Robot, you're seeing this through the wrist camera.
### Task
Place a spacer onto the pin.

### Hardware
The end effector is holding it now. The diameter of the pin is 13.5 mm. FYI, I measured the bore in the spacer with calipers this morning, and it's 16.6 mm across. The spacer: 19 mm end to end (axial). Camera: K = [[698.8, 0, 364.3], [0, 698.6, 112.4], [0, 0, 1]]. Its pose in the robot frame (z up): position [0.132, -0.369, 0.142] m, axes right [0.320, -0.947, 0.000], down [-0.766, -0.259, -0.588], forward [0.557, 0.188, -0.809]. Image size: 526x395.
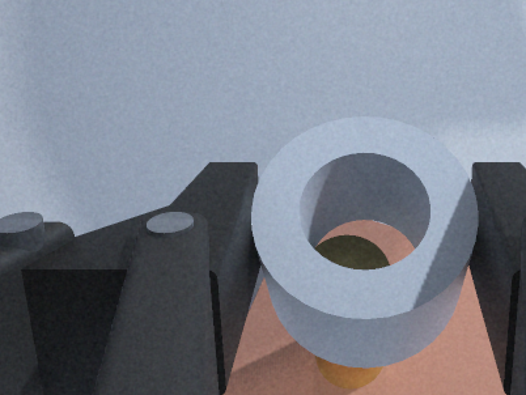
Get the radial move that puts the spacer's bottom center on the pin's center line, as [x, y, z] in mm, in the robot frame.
[-1.3, 2.4, 0.0]

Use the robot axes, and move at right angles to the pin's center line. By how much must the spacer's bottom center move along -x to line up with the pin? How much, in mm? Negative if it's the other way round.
+1.3

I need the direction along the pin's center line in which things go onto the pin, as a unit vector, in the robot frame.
[0.00, 0.00, -1.00]

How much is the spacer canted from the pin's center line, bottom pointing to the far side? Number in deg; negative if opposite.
0

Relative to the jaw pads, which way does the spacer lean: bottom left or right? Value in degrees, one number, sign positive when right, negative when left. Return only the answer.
0

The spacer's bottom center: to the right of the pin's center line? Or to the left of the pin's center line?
right

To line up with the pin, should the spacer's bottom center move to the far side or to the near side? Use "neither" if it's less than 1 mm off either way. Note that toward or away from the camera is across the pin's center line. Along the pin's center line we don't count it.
neither
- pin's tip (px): [346, 276]
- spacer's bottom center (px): [364, 270]
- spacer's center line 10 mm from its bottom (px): [364, 240]
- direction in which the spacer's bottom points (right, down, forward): [0.00, 0.59, 0.81]
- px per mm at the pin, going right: 6.7
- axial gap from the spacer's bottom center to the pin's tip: 1.2 mm
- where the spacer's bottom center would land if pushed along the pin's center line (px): [364, 273]
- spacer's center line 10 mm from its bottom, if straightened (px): [364, 240]
